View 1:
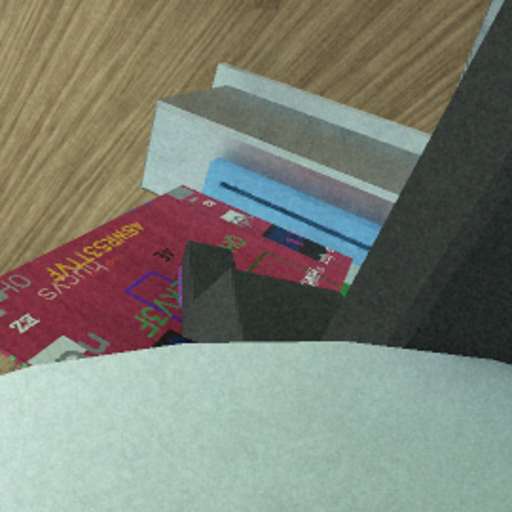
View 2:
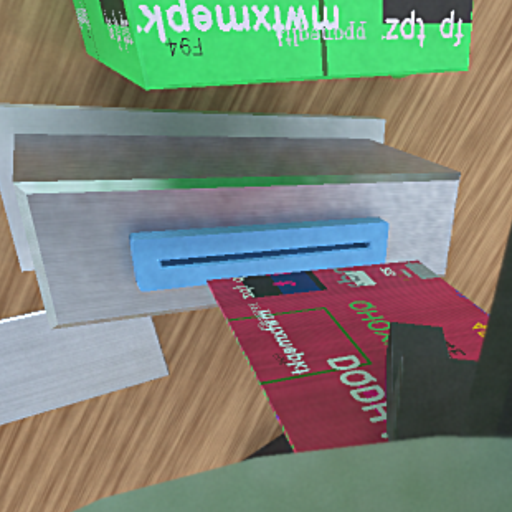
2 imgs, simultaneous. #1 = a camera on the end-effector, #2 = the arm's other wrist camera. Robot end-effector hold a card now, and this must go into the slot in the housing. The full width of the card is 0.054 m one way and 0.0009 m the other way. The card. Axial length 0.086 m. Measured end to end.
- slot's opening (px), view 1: (297, 218)
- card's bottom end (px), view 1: (262, 220)
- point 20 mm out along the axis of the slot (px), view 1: (275, 240)
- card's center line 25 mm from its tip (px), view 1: (232, 250)
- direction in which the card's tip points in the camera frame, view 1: [0.45, -0.39, 0.81]
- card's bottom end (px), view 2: (321, 270)
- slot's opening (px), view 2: (275, 253)
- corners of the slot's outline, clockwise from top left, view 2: (164, 261), (368, 242), (367, 247), (165, 267)
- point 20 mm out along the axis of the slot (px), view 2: (306, 282)
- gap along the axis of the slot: 13 mm
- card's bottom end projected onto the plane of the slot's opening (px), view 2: (301, 253)
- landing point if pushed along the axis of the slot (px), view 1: (277, 207)
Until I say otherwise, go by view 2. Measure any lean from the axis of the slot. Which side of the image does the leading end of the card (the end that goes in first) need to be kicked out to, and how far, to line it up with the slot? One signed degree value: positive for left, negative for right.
3°
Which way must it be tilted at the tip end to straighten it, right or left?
left
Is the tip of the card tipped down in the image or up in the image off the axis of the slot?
up
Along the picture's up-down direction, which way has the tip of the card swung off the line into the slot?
Upward
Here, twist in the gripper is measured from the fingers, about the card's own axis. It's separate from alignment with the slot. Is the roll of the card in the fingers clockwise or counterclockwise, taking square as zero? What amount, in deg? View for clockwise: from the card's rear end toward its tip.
0°
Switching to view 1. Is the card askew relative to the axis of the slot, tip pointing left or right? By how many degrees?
3° left
